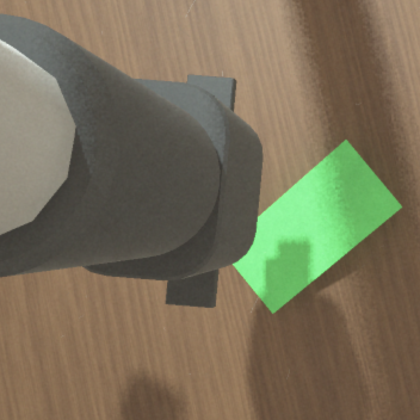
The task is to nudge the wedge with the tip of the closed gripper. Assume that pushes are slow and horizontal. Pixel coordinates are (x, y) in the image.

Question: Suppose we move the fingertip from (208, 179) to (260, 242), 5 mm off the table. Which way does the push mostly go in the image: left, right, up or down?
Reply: down

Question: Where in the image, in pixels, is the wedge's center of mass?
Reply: (327, 214)

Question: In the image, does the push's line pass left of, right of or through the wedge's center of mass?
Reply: Left of it

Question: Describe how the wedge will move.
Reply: It slides, and turns counterclockwise by about 15° (seen from above).
